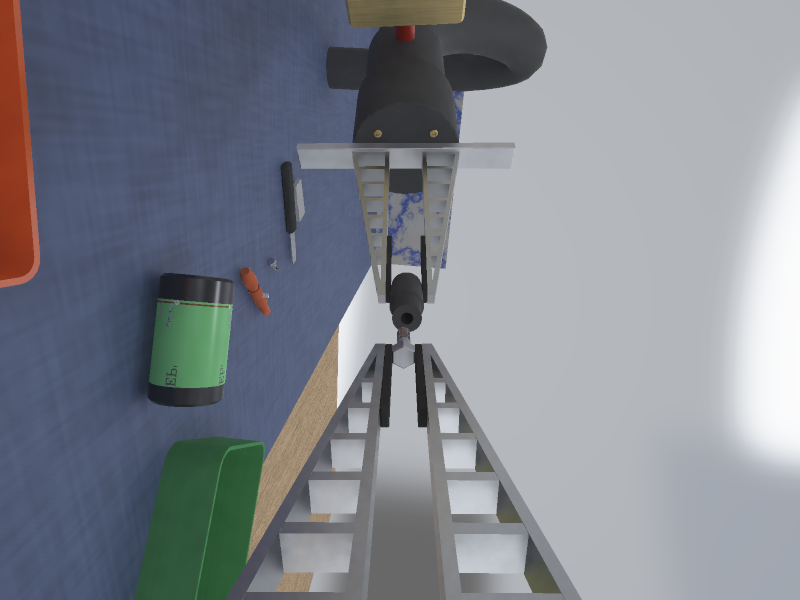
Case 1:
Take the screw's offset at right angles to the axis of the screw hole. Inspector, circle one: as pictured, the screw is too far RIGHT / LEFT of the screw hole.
Left

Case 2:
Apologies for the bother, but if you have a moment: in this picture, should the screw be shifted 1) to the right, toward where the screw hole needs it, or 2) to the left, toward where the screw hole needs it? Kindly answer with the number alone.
1
